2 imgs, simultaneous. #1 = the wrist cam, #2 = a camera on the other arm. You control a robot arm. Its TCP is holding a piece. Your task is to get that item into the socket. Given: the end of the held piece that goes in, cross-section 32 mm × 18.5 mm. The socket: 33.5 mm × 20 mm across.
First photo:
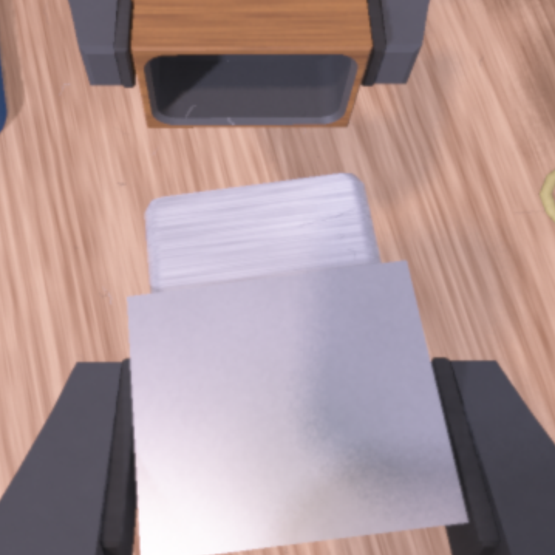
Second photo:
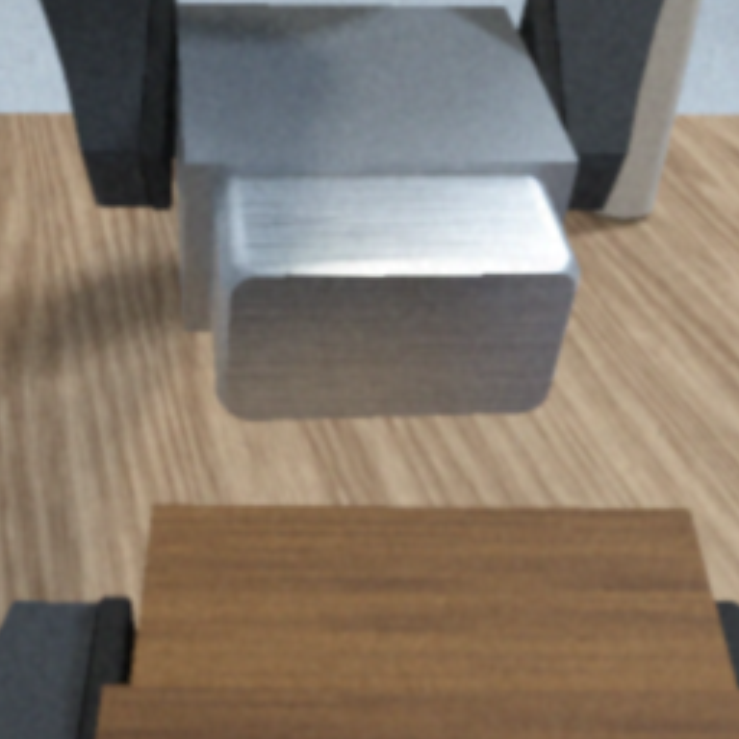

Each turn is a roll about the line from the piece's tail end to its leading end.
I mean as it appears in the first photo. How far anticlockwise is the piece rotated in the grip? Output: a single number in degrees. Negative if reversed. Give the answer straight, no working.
+4

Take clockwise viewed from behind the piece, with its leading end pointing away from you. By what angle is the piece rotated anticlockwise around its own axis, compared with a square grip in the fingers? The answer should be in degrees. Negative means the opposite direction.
+4
